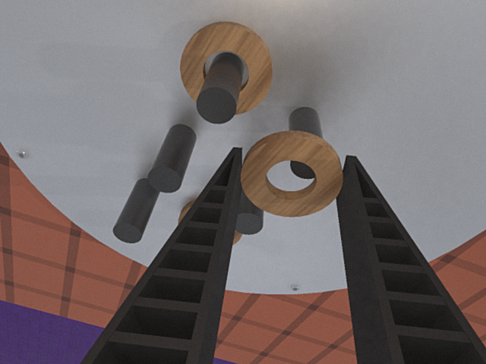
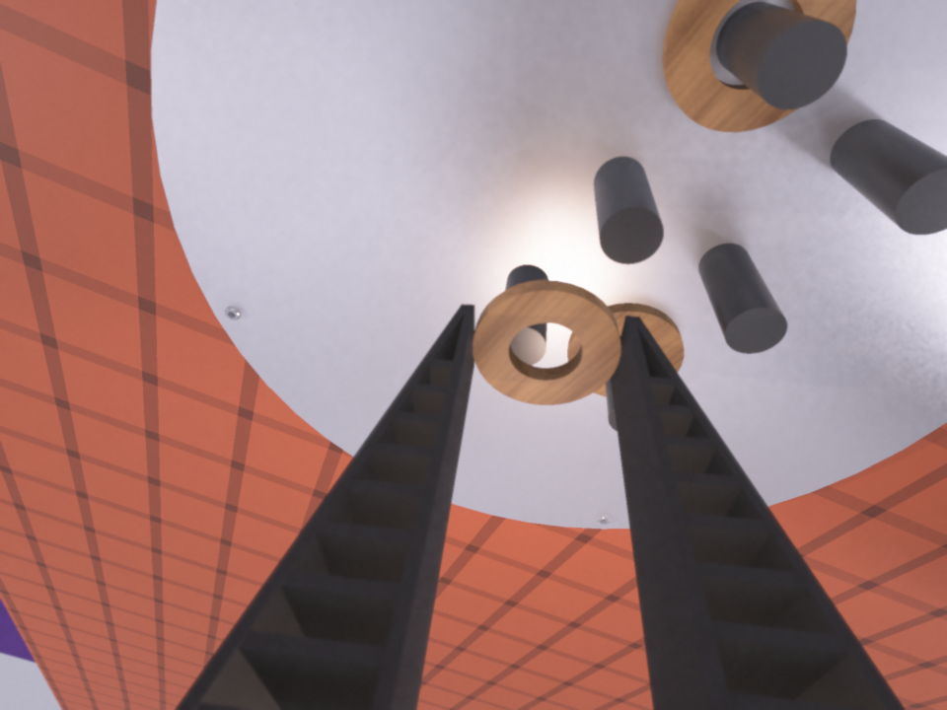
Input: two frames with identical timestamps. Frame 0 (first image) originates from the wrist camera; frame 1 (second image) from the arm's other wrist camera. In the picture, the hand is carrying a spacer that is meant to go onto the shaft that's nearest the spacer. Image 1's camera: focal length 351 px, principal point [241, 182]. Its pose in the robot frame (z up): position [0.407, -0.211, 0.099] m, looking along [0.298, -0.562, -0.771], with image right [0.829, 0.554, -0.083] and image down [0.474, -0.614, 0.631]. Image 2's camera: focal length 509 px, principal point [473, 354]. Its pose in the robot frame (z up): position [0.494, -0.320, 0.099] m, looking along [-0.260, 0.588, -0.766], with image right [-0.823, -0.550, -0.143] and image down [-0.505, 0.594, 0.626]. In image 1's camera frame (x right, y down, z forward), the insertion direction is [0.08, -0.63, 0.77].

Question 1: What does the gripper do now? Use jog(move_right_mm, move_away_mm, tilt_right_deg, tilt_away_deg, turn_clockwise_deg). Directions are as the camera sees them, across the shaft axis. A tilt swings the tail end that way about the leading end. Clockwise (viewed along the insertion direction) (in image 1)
jog(5.9, -2.1, 2, 0, 0)
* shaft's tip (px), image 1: [308, 164]
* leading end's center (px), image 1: [290, 172]
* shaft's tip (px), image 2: [520, 347]
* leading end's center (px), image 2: [545, 340]
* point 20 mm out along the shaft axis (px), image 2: [513, 408]
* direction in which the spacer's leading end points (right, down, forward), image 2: [0.11, -0.63, 0.77]
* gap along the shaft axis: 1 mm
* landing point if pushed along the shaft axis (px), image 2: [545, 338]
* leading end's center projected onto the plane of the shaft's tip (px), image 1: [290, 171]
